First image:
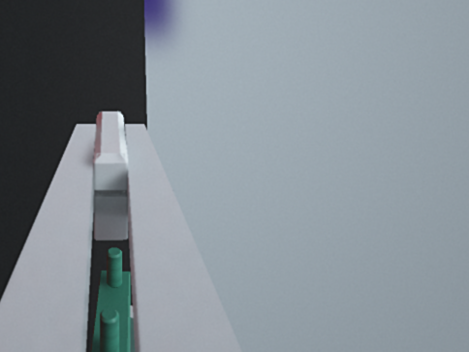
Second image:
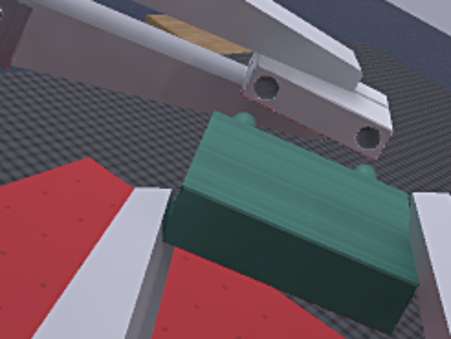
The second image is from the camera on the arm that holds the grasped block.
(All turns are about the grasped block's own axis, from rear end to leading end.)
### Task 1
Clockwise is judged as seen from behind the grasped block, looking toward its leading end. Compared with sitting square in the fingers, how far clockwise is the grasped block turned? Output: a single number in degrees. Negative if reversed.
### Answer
22

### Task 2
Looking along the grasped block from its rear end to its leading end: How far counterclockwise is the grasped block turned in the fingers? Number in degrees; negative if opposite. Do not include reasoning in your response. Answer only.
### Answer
-22

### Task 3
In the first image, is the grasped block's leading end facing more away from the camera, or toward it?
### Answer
Toward
